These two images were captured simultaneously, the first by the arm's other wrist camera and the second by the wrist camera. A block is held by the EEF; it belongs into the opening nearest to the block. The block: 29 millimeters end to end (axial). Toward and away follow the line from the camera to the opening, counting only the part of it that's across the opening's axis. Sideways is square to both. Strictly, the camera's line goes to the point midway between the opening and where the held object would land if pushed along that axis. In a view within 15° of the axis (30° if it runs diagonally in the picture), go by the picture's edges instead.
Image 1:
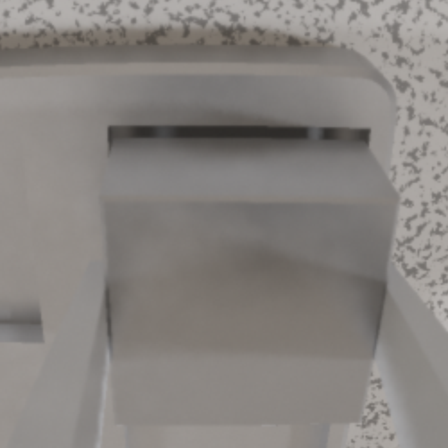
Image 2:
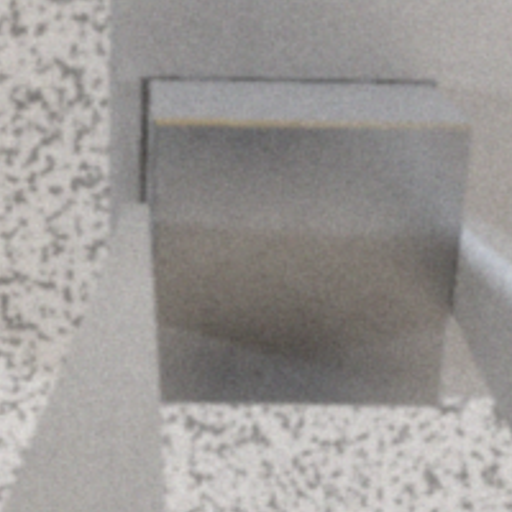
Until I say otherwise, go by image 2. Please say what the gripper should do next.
It's lined up and straight, so guide it straight in.

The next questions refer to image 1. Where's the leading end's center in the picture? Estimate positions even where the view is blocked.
(236, 247)

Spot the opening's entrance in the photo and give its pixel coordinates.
(236, 243)

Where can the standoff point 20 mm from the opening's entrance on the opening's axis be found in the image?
(243, 294)

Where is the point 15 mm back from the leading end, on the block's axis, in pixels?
(241, 284)

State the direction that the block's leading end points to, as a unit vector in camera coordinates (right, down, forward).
[0.00, -0.50, 0.86]

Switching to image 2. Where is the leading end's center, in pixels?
(281, 213)

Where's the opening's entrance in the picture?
(280, 217)

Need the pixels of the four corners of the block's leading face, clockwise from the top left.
(154, 82), (425, 87), (399, 333), (148, 329)

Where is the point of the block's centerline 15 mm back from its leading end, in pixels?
(292, 241)

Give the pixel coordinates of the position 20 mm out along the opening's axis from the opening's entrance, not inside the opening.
(295, 257)

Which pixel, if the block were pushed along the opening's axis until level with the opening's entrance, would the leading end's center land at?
(281, 212)

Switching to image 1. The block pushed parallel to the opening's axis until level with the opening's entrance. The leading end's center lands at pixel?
(236, 247)

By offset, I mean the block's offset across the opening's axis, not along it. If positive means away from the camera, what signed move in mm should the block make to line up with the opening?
-1 mm

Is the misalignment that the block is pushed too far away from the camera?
Yes
